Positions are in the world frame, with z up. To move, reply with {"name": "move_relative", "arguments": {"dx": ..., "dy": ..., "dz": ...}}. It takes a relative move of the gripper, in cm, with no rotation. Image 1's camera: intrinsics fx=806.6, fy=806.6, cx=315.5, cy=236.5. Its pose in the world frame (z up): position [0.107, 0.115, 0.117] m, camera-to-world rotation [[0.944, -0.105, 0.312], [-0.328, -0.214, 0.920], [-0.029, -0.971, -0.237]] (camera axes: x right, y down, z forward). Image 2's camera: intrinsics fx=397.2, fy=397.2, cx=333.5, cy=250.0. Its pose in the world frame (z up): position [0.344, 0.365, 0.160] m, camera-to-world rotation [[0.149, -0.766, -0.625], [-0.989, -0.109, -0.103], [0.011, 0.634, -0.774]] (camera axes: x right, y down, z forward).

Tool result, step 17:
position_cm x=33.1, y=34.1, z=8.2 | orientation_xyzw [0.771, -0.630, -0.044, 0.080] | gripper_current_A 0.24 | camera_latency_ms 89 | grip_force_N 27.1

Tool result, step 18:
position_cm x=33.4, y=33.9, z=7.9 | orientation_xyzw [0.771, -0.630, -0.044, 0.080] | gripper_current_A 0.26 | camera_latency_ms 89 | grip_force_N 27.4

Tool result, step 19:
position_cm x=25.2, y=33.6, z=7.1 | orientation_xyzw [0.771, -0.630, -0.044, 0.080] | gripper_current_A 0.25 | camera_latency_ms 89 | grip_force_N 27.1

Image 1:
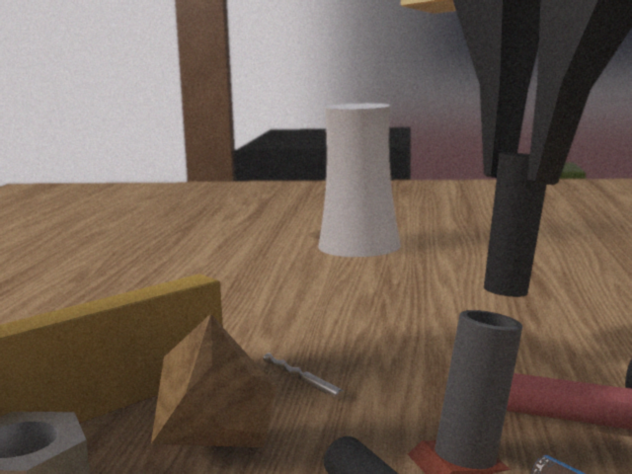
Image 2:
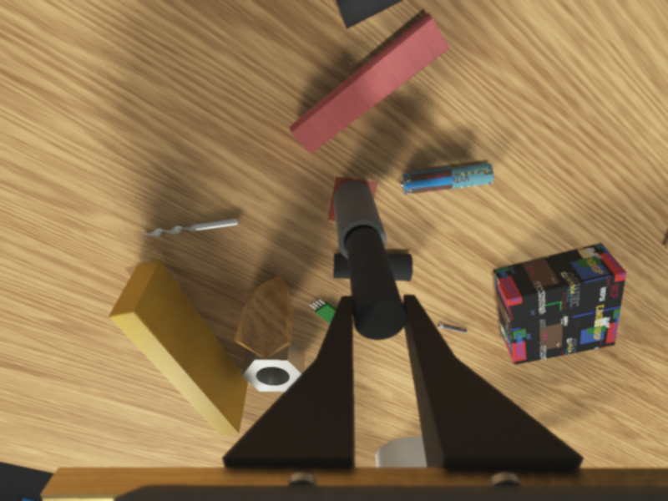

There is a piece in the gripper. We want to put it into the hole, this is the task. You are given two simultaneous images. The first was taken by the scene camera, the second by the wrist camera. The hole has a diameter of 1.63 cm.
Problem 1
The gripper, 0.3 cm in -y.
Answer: {"name": "move_relative", "arguments": {"dx": 0.0, "dy": -0.3, "dz": 0.0}}
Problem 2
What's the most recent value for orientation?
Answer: [0.771, -0.630, -0.044, 0.080]
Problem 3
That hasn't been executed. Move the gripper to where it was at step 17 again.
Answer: {"name": "move_relative", "arguments": {"dx": 7.9, "dy": 0.5, "dz": 1.1}}
